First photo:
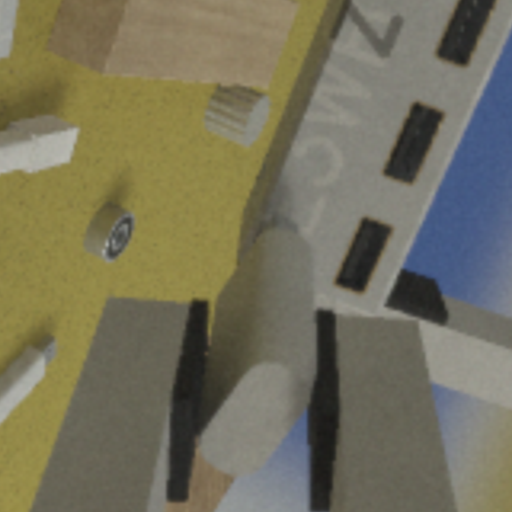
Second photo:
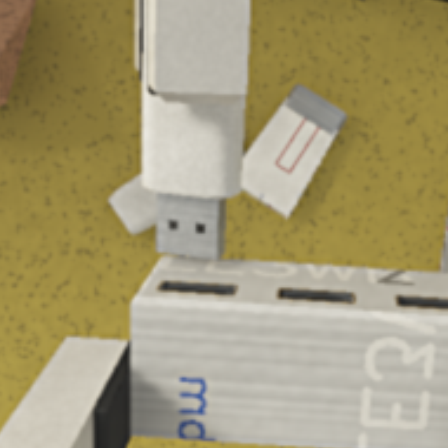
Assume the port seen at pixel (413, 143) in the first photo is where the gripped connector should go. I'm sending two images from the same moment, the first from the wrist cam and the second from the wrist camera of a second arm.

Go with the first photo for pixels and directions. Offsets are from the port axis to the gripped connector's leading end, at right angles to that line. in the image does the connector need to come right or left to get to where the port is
right
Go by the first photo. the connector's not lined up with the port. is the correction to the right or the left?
to the right
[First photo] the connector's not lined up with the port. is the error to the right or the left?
to the left
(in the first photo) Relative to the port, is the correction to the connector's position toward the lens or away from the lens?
Toward the lens
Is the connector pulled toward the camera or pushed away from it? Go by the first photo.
pushed
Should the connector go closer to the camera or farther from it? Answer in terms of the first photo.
Closer
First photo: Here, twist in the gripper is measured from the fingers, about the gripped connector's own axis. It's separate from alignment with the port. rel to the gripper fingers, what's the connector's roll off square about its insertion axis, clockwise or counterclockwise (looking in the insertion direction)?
clockwise
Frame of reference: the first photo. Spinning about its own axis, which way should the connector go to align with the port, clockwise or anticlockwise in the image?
It should go anticlockwise.
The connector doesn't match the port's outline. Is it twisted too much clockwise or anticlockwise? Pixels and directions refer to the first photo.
clockwise
